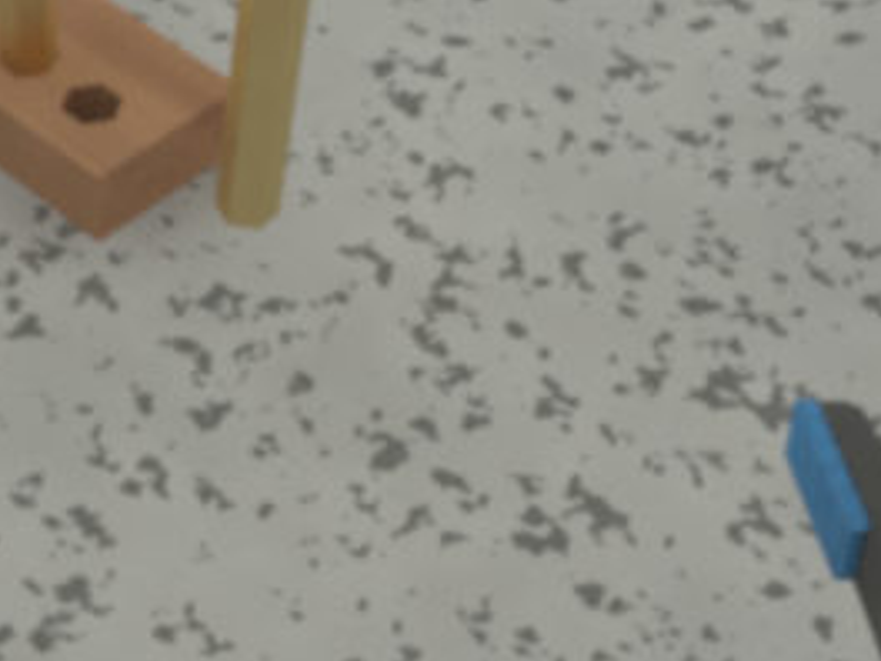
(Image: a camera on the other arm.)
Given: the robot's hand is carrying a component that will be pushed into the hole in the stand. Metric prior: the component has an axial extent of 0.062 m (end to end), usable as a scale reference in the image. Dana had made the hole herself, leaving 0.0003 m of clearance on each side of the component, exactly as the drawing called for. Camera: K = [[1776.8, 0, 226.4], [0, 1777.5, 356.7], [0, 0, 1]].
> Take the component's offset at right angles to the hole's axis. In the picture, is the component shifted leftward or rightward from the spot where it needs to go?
It's shifted rightward.
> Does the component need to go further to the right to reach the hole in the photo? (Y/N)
N
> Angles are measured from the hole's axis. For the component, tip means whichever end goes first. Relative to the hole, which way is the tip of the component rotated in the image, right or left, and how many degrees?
Left, 2 degrees
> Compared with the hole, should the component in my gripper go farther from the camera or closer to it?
It should go farther from the camera.
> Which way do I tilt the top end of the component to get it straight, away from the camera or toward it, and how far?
Toward the camera, 4 degrees
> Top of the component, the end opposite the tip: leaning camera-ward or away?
Away
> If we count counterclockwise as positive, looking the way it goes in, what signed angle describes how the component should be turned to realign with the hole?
23°
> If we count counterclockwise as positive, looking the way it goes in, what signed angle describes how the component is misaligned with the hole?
-23°
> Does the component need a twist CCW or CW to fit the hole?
It needs a 23° twist CCW.
